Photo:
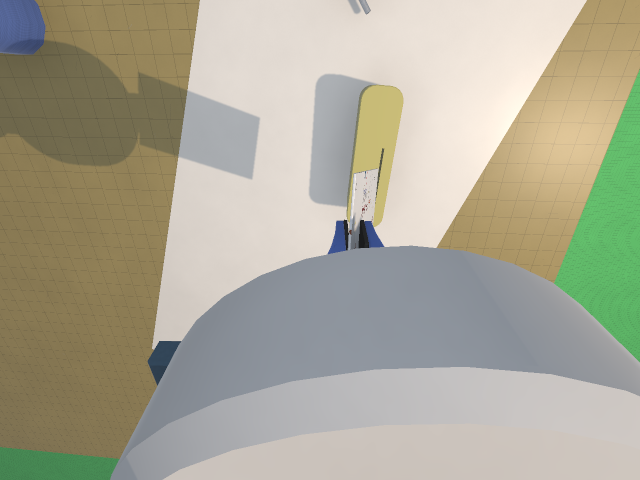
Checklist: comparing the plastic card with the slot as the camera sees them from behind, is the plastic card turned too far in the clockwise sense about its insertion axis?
No
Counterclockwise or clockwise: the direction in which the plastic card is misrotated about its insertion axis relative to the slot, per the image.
counterclockwise
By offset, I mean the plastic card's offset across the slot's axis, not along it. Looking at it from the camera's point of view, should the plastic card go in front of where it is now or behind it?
behind
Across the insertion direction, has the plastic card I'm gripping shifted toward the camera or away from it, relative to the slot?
It has shifted toward the camera.
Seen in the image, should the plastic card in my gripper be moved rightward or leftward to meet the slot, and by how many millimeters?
Rightward, 8 mm
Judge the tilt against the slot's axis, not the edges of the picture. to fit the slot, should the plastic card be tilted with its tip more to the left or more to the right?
left
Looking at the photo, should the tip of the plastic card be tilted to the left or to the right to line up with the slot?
To the left.
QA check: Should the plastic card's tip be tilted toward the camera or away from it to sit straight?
The tip should be tilted 14° toward the camera.
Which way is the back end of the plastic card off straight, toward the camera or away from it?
Toward the camera, by 14°.
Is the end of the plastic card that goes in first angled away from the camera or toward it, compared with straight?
away
